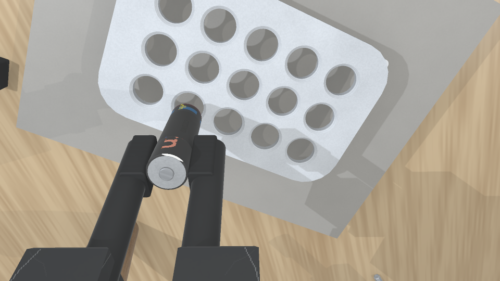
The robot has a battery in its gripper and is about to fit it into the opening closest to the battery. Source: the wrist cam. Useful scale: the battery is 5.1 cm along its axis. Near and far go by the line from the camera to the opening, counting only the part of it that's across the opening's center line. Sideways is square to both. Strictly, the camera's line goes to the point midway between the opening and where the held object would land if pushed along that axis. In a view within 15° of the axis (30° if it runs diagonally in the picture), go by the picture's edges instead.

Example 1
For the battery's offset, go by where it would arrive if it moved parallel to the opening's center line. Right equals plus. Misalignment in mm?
0.9 mm
